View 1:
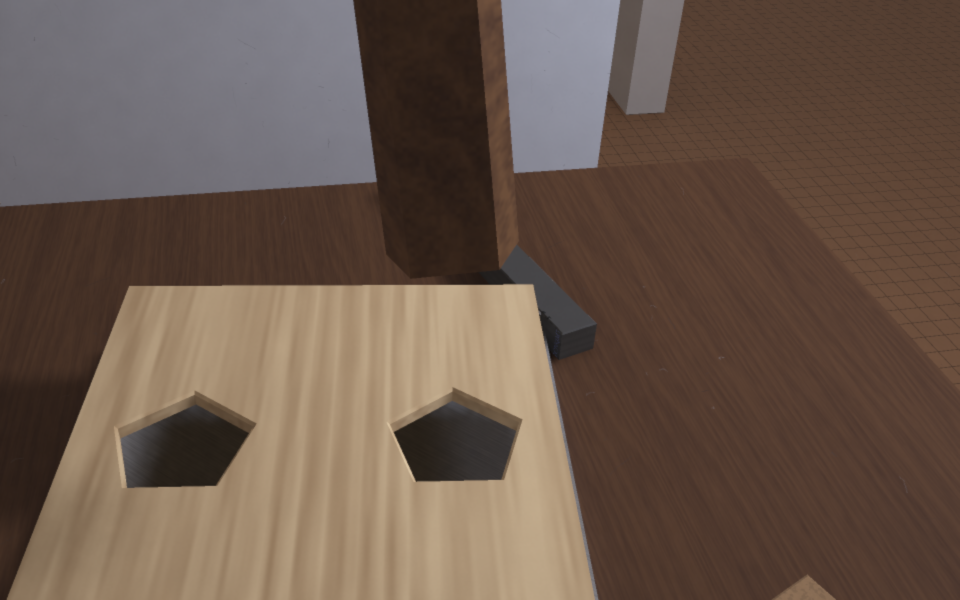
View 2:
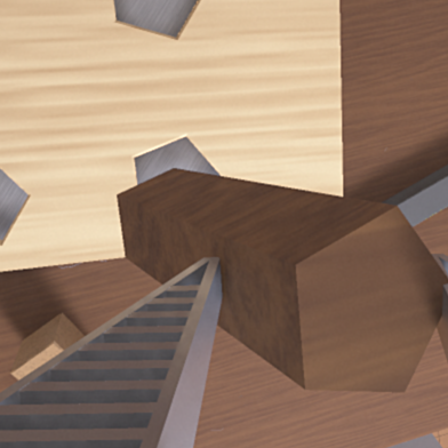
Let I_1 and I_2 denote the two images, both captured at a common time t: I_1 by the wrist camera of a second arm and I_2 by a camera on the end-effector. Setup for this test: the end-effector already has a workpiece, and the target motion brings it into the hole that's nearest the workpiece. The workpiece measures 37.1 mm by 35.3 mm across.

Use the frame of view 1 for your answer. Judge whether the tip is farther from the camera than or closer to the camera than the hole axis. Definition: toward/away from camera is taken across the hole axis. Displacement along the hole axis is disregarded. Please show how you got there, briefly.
View 1: tip at (453, 254), hole at (455, 436)
View 2: tip at (163, 219), hole at (176, 182)
Let g be the gap along the axis, d the offset away from view 1's camera, and s the offset to the right in view 1
s ≈ -2.9 mm
In view 1 it looks 48.9 mm out along the axis: 0.7 g + 0.71 d = 48.9
In view 2 it looks -7.6 mm across the axis (right is positive): 0.98 d - 0.2 s = -7.6
Solving: g = 78.3 mm, d = -8.3 mm
=> Closer
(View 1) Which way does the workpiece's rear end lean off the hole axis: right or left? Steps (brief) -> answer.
Tip at (453, 254)
50 mm back along its center line: (434, 67)
If it were straight, that would be at (459, 82)
The difference has a component of 26.6 px left
At about 4.06 px/mm, that's 26.6 / 4.06 = 6.6 mm
Its rear end leans asin(6.6 / 50) = 8° that way, so its tip points right
=> Left
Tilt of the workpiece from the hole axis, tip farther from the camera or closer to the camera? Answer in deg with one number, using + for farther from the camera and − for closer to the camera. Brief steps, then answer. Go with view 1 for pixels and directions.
If it were straight, the workpiece would be seen about 56° from end-on
It's seen about 71° from end-on
Its rear end leans 71 - 56 = 15° farther from the camera, so its tip points closer to the camera
=> -15
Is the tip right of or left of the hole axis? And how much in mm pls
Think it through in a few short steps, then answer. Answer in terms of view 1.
Tip at (453, 254), hole at (455, 436)
Gap along the axis ≈ 77.9 mm
Pushed straight in, it lands at (446, 454)
Its miss has a component of 9.0 px left
Scale that way ≈ 3.07 px/mm
Offset = 9.0 / 3.07 = 2.9 mm
=> Left, 2.9 mm
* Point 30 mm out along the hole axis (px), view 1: (458, 367)
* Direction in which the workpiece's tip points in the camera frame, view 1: [0.09, 0.92, 0.37]
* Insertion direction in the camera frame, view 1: [-0.05, 0.80, 0.60]
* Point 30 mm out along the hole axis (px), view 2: (179, 196)
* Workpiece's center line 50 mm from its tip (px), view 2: (212, 240)
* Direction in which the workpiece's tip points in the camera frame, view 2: [-0.49, -0.16, 0.86]
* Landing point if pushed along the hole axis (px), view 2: (158, 176)
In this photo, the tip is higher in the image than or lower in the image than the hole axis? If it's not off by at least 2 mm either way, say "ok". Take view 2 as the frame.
Higher
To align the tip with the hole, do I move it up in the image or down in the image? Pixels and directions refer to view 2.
Down
